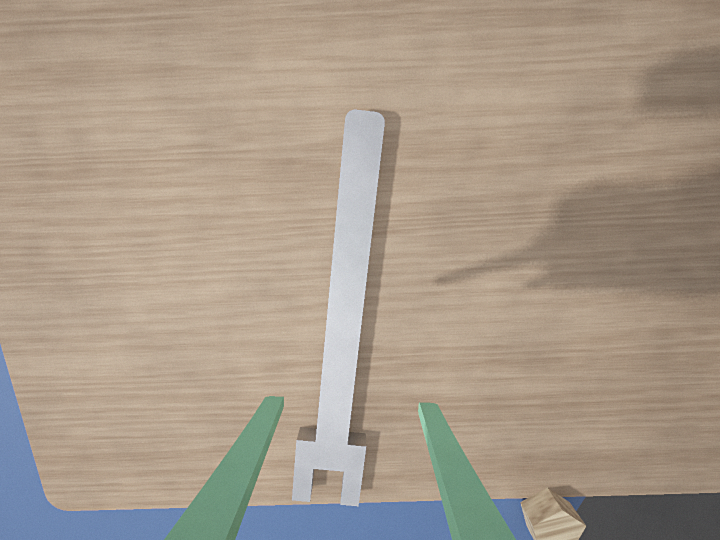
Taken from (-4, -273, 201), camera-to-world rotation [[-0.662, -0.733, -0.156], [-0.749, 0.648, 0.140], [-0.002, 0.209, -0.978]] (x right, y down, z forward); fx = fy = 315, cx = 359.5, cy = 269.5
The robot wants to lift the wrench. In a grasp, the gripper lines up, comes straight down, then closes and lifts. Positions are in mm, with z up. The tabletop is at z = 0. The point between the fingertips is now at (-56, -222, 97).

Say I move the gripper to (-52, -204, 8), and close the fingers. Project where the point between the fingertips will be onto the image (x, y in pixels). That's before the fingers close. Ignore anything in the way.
(330, 330)

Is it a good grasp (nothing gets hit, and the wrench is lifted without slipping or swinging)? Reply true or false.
true

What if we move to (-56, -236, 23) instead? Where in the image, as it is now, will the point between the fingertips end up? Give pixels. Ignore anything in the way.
(372, 312)

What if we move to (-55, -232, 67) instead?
(367, 348)

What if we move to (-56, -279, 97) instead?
(472, 307)

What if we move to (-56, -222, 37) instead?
(354, 336)

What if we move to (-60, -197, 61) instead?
(320, 394)

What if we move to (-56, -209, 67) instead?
(332, 380)

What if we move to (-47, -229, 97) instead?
(347, 376)

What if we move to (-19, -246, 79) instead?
(334, 277)
